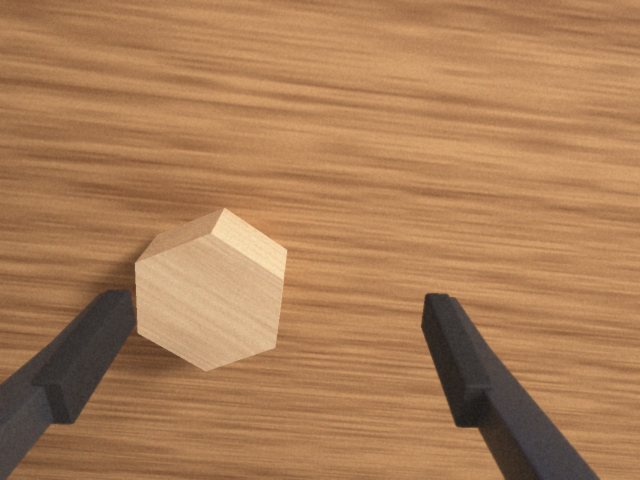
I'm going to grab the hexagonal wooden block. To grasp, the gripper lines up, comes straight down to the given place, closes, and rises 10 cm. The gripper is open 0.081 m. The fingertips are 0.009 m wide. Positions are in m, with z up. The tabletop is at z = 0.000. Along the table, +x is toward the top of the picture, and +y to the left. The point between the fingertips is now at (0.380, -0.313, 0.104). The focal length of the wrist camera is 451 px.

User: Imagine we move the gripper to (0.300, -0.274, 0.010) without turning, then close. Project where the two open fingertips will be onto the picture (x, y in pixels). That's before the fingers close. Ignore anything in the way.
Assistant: (152, 335) and (301, 336)

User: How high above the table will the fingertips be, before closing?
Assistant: 0.010 m

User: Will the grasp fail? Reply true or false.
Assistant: true
